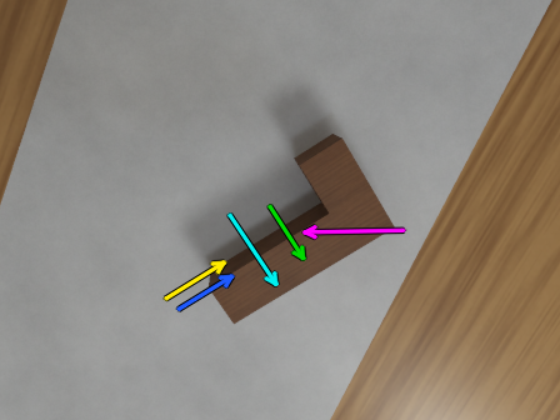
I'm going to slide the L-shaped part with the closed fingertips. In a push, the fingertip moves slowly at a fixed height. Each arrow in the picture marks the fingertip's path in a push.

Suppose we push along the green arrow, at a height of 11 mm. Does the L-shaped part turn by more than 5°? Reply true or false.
true
